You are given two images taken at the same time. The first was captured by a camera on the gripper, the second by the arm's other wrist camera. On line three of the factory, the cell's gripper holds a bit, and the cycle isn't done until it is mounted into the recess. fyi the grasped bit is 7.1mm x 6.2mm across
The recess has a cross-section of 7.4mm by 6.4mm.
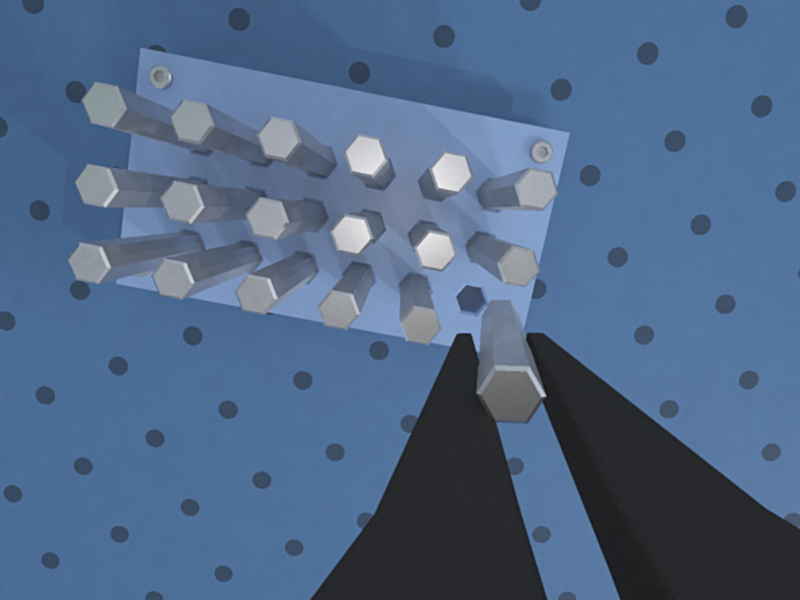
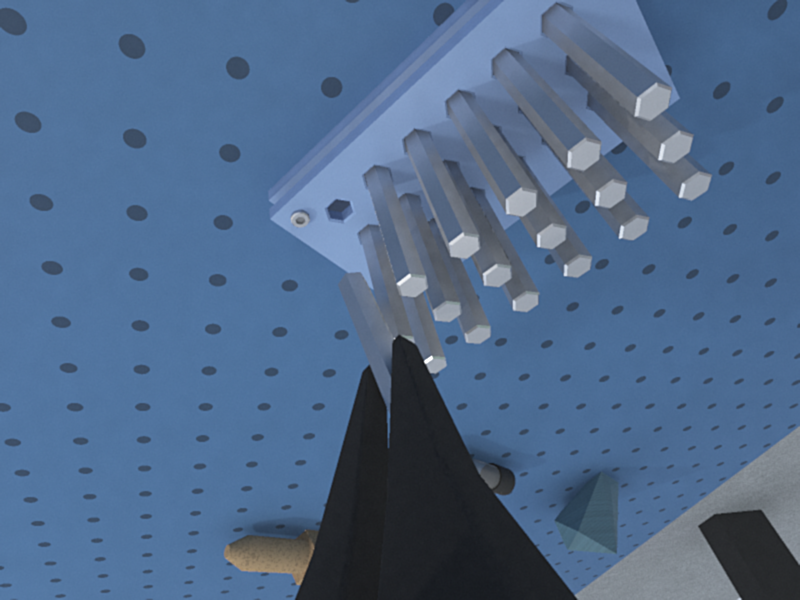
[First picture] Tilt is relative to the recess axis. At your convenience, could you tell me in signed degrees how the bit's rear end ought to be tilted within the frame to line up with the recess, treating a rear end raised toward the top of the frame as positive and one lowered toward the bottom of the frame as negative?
-2°
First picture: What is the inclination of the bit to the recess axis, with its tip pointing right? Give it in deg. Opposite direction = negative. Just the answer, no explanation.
9
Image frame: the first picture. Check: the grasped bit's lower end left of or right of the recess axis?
right
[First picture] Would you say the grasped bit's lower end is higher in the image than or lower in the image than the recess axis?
higher
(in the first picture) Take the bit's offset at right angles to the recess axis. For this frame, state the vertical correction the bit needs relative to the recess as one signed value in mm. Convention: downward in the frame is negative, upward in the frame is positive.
-1 mm
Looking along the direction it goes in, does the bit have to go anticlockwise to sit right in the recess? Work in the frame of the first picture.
No
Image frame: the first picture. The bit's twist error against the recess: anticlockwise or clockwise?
The twist error is anticlockwise.
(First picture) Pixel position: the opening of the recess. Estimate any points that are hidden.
(471, 299)
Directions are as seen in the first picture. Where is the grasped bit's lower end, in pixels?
(500, 315)
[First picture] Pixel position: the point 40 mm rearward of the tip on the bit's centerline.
(507, 370)
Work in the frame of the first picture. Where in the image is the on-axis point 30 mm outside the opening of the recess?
(491, 326)
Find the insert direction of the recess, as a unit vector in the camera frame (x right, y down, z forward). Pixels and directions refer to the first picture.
[0.01, -0.17, 0.99]
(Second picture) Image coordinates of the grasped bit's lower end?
(351, 282)
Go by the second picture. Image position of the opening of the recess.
(340, 211)
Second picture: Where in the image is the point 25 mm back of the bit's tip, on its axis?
(382, 352)
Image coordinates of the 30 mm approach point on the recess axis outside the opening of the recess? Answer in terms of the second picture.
(357, 287)
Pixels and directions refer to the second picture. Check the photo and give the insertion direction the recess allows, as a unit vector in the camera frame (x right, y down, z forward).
[-0.20, -0.69, 0.69]
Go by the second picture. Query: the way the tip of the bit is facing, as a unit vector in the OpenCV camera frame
[-0.32, -0.60, 0.74]
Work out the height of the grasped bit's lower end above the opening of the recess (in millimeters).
25 mm
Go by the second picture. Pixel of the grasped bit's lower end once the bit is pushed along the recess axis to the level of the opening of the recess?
(338, 219)
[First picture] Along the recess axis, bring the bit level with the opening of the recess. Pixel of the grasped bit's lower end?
(481, 294)
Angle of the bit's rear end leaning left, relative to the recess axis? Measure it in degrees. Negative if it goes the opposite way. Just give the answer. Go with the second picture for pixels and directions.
-7
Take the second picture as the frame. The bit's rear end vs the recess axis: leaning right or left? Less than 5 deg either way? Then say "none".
right
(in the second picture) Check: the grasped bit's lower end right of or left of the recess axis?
left
